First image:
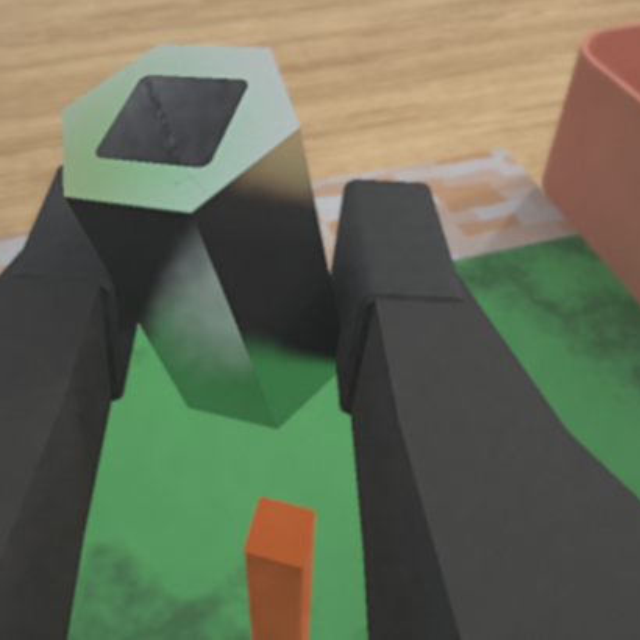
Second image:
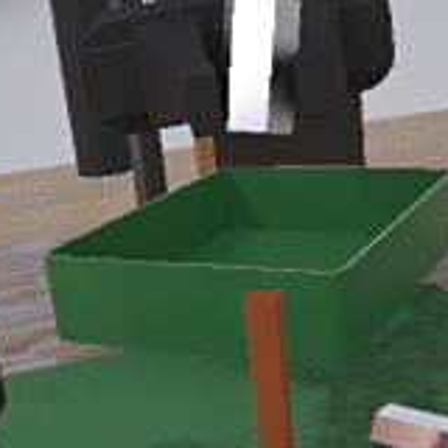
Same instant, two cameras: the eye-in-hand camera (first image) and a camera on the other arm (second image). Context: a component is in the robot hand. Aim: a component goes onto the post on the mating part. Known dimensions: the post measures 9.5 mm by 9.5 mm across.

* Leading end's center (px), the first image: [258, 347]
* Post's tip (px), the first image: [280, 530]
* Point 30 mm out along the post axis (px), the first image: [279, 421]
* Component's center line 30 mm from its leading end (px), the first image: [189, 162]
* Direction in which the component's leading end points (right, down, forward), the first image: [0.22, 0.64, 0.74]
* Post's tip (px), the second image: [262, 296]
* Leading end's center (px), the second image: [254, 132]
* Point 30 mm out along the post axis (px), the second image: [253, 196]
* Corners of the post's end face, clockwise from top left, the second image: [249, 291], [280, 290], [276, 301], [244, 302]
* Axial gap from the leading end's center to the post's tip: 47.5 mm
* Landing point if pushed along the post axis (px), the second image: [269, 293]
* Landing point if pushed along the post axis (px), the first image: [265, 541]

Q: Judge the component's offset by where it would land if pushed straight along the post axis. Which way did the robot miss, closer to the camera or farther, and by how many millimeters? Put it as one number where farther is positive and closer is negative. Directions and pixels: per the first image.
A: -1.7 mm

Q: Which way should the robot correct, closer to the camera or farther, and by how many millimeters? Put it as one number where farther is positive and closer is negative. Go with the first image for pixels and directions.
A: +1.7 mm

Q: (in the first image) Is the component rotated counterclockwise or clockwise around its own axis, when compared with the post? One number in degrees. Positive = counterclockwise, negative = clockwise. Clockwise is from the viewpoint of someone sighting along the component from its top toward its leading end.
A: -3.5

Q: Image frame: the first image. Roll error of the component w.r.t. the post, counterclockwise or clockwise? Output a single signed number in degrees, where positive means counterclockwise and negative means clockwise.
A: -3.5

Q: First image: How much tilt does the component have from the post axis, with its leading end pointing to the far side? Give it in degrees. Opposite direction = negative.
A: 8.3

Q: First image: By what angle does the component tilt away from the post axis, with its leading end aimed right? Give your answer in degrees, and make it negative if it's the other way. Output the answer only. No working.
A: 9.7

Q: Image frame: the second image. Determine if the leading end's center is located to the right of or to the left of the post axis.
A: Right
